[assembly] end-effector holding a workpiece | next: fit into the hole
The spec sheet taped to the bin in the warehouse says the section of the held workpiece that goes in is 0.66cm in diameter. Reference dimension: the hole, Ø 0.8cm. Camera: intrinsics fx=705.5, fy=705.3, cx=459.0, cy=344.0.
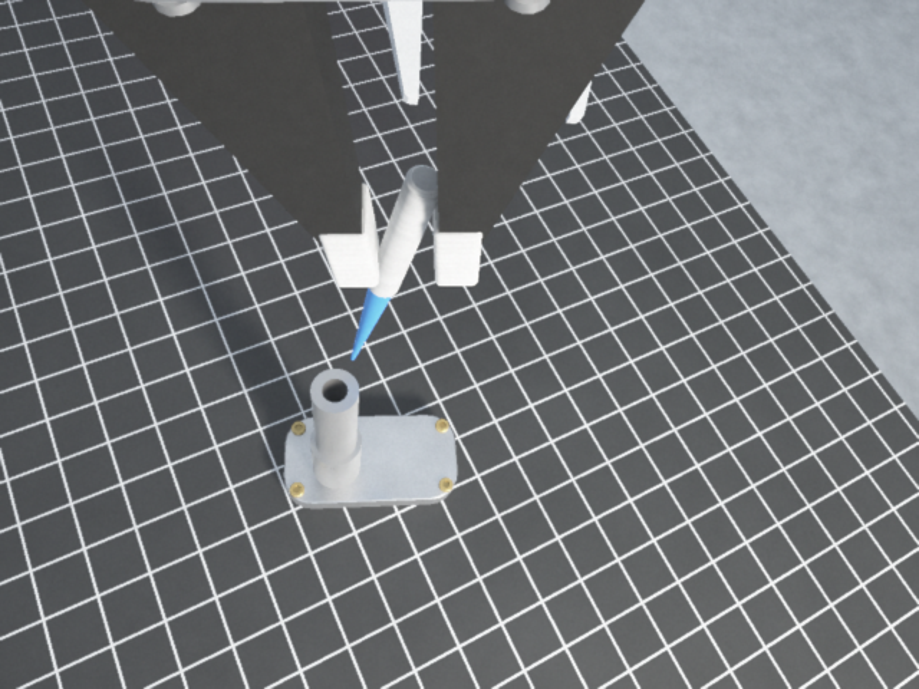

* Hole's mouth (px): (334, 390)
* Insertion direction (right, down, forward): [-0.15, 0.44, 0.88]
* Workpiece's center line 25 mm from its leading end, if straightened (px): (353, 319)
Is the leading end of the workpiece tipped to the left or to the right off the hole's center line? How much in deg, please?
8° left
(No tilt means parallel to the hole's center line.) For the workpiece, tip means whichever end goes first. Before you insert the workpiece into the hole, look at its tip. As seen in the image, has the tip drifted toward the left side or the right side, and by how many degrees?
The left side, 8 degrees
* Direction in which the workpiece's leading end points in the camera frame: [-0.29, 0.40, 0.87]
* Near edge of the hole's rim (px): (334, 402)
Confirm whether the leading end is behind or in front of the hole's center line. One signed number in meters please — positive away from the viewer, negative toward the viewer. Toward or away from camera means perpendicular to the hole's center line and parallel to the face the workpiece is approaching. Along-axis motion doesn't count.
0.0078
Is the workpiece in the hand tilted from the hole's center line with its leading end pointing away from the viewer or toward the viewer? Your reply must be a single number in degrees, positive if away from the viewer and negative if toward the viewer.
3
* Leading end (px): (352, 358)
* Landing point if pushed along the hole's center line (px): (352, 367)
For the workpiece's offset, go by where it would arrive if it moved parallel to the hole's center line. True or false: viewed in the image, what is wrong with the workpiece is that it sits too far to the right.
True
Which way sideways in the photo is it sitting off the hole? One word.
right
